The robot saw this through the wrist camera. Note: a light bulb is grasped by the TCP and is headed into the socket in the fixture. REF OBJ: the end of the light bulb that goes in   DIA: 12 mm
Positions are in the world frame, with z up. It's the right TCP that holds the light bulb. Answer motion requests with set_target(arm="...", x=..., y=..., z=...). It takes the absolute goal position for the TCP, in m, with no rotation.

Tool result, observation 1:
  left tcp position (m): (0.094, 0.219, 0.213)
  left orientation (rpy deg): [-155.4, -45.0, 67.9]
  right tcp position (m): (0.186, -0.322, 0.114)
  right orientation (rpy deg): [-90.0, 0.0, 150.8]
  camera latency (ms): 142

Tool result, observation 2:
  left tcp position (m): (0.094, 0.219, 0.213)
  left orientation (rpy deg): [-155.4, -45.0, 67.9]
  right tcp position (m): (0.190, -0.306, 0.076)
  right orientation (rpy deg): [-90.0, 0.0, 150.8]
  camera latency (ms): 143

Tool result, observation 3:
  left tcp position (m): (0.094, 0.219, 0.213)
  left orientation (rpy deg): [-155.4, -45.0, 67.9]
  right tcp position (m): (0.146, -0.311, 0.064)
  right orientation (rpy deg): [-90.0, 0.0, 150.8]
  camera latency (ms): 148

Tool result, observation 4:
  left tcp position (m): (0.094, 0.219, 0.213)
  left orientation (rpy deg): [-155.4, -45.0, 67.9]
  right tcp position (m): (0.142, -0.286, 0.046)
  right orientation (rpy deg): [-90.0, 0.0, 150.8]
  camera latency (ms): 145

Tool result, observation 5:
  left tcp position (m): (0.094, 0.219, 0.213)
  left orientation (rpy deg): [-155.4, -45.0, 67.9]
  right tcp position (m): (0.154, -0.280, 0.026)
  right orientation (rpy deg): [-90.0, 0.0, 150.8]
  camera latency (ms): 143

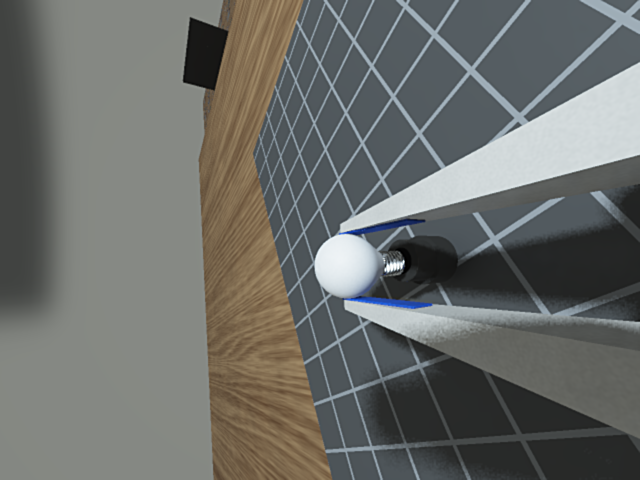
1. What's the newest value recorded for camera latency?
143 ms
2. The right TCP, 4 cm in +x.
set_target(arm="right", x=0.194, y=-0.280, z=0.026)
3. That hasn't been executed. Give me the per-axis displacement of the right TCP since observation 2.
(-0.036, 0.026, -0.050)
